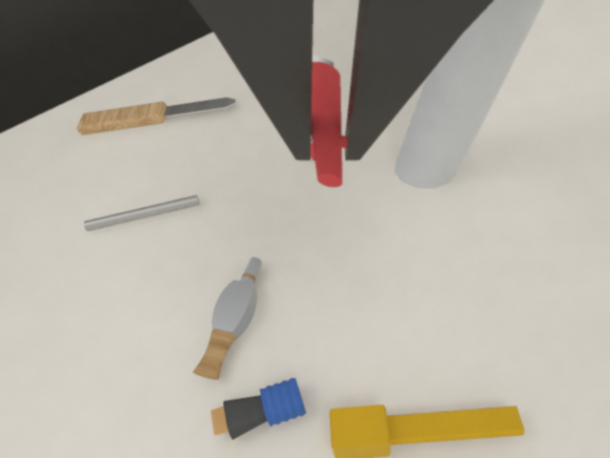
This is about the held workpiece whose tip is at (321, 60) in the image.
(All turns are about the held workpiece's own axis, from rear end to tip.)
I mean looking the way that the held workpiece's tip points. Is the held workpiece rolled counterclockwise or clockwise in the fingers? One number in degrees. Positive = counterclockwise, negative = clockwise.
-21
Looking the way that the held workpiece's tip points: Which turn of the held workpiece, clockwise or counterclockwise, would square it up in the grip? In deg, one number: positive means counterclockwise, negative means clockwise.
21
